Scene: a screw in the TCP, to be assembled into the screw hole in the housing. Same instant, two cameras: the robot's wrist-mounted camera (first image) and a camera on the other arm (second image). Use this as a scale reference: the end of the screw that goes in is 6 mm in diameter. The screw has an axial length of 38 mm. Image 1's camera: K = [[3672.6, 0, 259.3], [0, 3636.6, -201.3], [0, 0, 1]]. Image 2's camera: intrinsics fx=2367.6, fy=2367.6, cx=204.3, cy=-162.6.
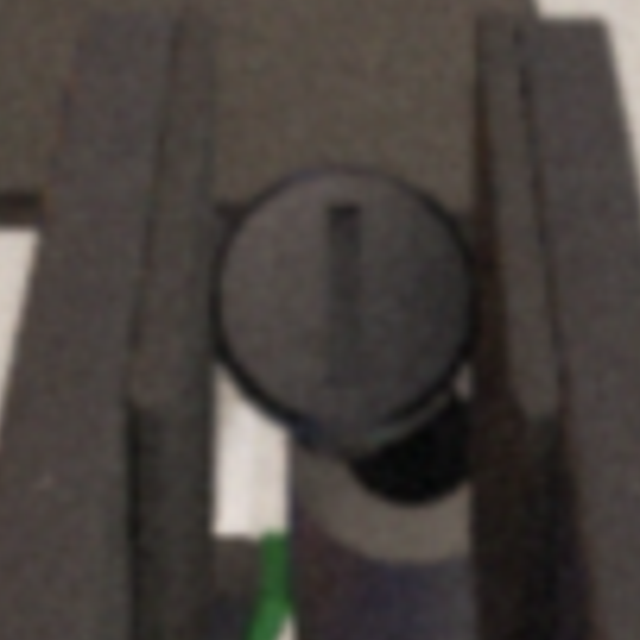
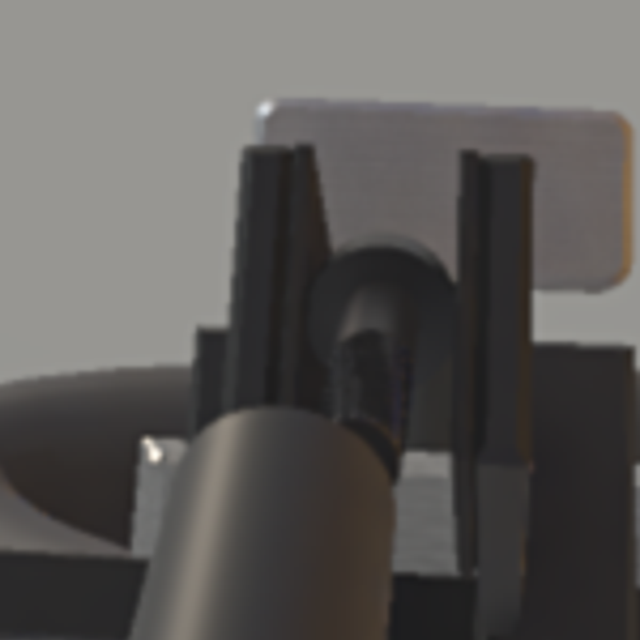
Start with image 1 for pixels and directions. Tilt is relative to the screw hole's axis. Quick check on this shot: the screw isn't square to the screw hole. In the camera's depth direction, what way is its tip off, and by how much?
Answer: Away from the camera, 13.3°
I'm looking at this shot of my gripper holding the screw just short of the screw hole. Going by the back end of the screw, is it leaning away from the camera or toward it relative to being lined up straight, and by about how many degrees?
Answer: Toward the camera, 13.3°
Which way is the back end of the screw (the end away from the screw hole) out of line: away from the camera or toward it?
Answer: Toward it
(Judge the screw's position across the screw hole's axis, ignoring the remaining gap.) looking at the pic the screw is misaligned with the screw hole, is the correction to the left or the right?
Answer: to the right
